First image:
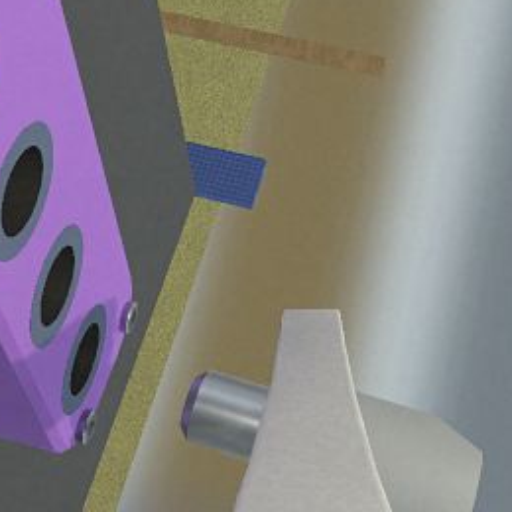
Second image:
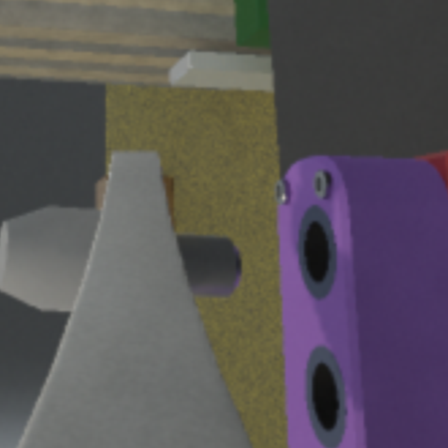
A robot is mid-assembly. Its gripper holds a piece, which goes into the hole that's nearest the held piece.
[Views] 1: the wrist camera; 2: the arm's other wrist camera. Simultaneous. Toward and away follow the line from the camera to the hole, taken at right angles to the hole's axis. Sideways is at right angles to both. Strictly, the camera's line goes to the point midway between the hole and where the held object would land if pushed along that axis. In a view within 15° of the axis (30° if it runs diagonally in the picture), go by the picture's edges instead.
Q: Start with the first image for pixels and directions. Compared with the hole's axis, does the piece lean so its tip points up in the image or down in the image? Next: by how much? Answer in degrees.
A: Up, 2 degrees

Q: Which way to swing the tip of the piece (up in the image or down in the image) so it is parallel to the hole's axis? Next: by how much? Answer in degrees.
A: Down, 2 degrees

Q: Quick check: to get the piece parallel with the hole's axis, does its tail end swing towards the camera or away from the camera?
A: Towards

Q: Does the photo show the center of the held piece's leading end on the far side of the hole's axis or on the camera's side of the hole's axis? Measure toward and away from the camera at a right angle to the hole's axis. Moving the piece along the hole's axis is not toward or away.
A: Camera's side

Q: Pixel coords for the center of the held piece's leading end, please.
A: [189, 402]

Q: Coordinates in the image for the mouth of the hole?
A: [84, 359]

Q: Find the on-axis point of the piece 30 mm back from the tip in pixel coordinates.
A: [406, 470]

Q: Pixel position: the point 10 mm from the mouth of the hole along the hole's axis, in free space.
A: [152, 376]

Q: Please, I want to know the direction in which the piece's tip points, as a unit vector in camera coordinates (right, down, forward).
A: [-0.96, -0.25, 0.14]

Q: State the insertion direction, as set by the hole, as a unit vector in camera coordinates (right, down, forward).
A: [-0.97, -0.20, 0.15]

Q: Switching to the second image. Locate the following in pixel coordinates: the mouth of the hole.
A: [316, 251]

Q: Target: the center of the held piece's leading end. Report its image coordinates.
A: [233, 267]

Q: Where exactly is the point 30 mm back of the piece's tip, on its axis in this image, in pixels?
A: [57, 257]

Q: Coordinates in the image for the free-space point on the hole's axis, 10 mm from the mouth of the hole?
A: [263, 250]

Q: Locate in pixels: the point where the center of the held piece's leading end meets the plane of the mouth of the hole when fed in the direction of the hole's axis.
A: [325, 268]

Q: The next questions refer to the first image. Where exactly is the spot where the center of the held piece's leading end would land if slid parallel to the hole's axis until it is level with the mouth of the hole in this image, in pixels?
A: [73, 371]

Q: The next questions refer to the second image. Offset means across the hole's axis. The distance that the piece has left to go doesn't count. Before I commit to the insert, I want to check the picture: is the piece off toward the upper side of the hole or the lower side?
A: It's off toward the lower side in the picture.

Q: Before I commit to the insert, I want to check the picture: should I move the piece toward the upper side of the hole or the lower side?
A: Move it toward the upper side in the picture.

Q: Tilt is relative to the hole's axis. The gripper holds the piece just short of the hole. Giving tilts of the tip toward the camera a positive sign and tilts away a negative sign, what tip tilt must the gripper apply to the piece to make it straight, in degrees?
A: +2°

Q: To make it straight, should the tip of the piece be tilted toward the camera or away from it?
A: The tip should be tilted 2° toward the camera.
